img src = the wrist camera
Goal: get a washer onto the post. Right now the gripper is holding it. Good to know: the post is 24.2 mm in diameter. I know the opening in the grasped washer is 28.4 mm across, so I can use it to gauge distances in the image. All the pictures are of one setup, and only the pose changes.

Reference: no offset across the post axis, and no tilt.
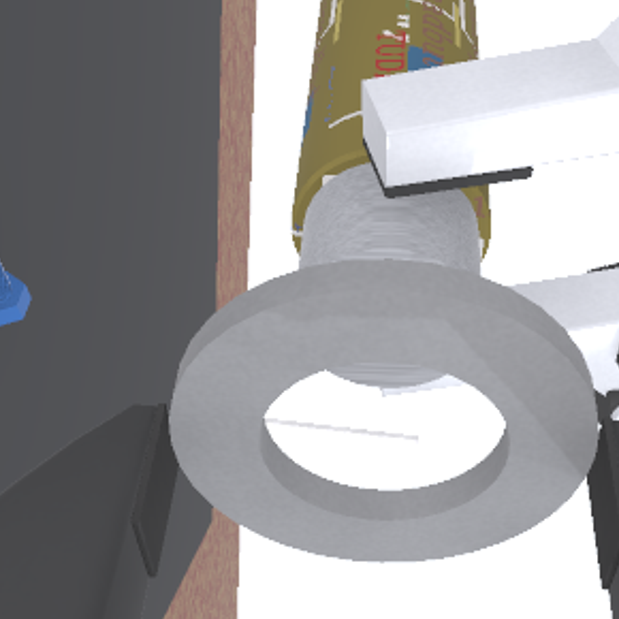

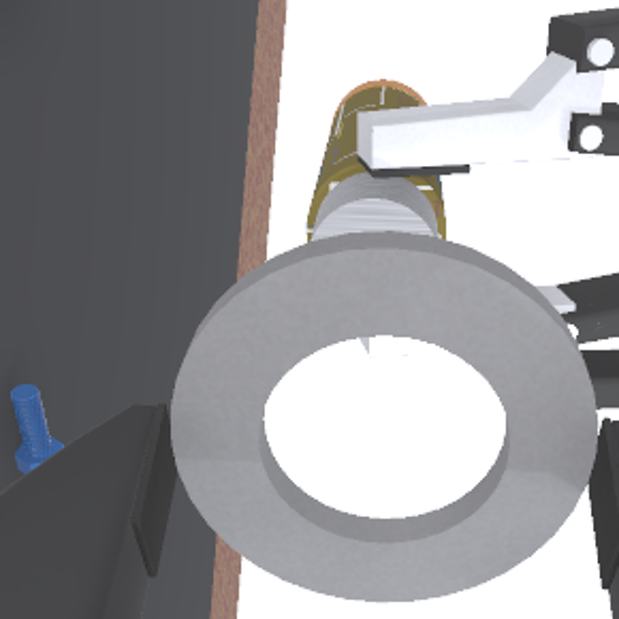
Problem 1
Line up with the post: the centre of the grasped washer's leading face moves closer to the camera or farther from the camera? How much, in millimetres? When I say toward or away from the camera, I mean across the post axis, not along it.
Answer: 6.3 mm farther
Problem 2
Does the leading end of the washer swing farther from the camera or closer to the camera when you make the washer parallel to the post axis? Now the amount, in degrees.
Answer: 4° farther
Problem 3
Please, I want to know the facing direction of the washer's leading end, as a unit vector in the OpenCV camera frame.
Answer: [0.00, -0.56, 0.83]

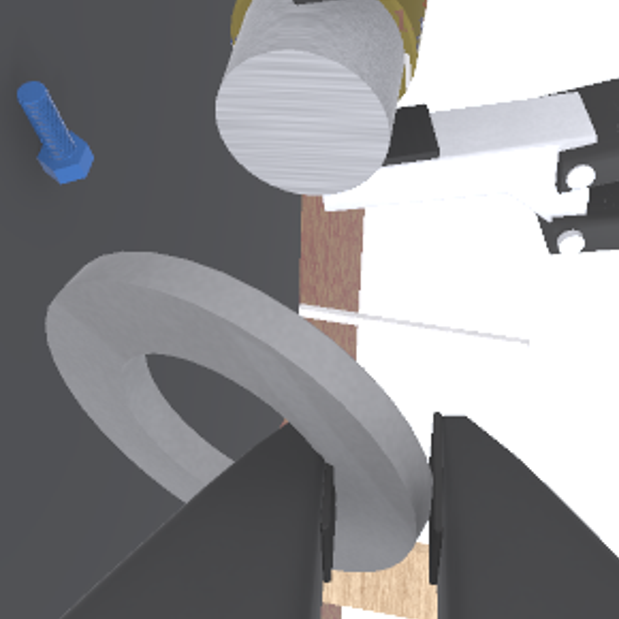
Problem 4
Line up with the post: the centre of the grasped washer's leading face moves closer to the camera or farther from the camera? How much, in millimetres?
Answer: 4.0 mm closer
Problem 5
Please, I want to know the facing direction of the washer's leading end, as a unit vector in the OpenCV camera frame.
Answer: [0.45, -0.74, 0.50]

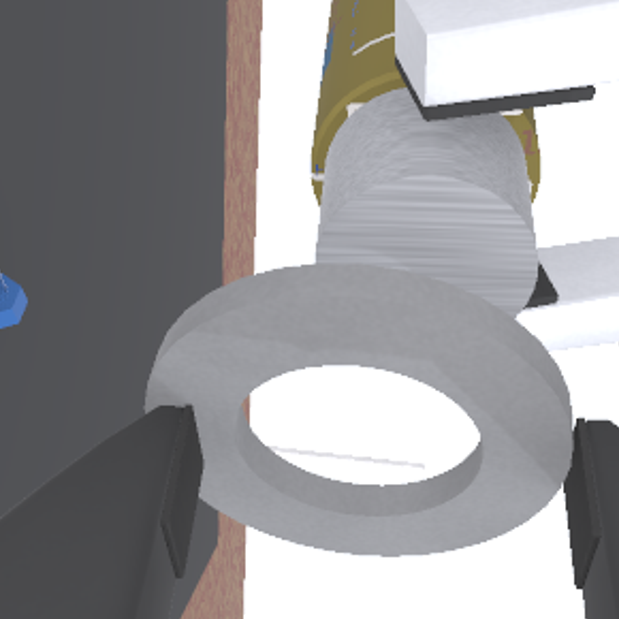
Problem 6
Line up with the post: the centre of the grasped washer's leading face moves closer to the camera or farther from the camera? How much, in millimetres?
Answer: 16.4 mm closer
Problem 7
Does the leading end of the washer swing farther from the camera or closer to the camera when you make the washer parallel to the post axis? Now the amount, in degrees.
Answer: 4° farther
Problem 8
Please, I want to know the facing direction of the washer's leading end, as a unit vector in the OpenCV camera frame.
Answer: [0.08, -0.79, 0.60]

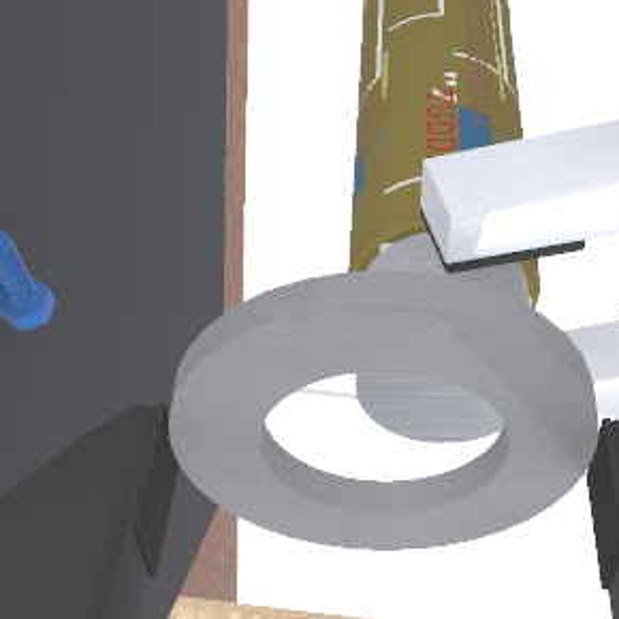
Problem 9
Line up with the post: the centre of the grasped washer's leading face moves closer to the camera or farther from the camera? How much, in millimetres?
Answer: 10.6 mm farther
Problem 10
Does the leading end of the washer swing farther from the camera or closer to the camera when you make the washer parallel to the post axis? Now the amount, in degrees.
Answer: 2° farther
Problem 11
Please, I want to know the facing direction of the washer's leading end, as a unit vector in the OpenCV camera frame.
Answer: [0.00, -0.82, 0.58]

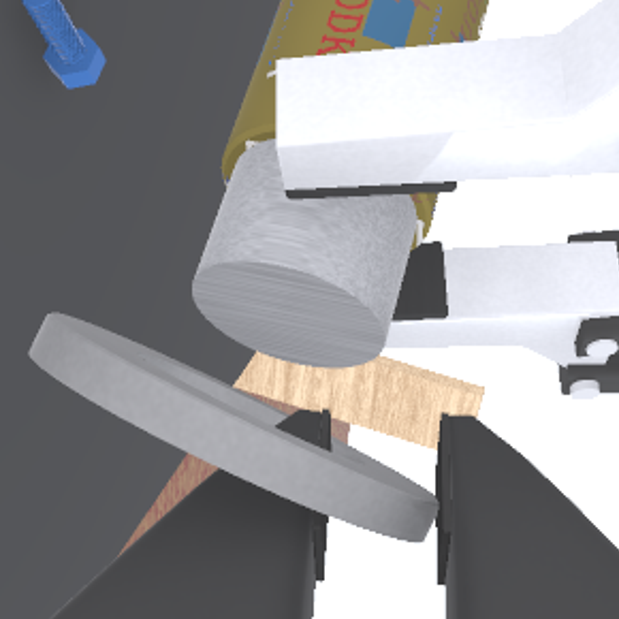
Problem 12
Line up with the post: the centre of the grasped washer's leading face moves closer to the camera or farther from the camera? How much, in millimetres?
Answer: 2.6 mm farther
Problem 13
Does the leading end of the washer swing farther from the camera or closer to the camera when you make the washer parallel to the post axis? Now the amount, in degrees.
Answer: 25° farther
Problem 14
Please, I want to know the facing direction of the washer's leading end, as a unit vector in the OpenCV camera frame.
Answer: [0.45, -0.90, -0.01]

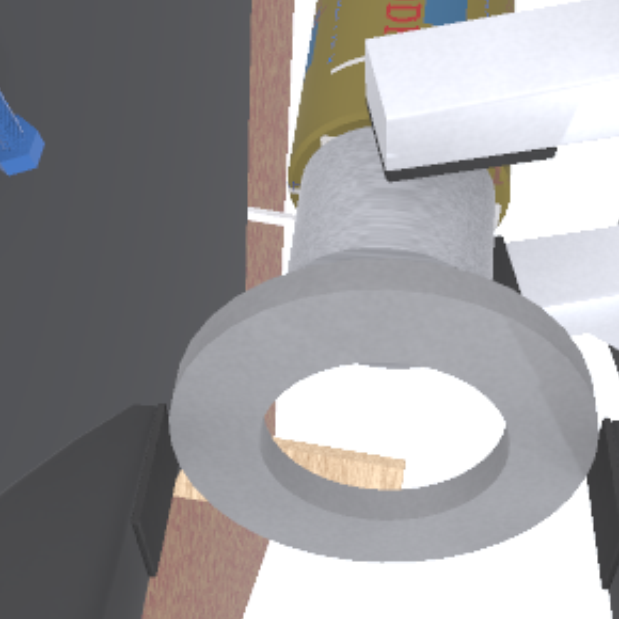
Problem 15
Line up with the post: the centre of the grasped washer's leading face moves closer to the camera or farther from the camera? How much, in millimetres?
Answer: 6.0 mm closer
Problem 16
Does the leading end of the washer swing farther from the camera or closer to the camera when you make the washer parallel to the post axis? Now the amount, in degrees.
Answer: 12° closer
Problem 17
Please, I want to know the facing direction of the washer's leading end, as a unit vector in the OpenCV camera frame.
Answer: [0.01, -0.77, 0.64]

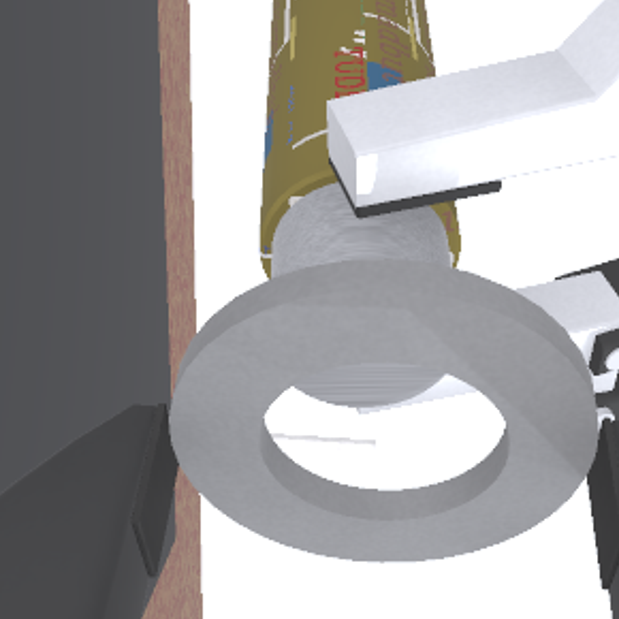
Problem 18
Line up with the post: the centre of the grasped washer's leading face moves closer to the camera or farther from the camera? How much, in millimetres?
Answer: 0.9 mm farther
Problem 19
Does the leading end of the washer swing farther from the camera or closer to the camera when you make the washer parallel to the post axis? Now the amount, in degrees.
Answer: 0°
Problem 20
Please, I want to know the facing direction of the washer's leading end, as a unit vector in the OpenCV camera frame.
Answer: [0.01, -0.77, 0.64]
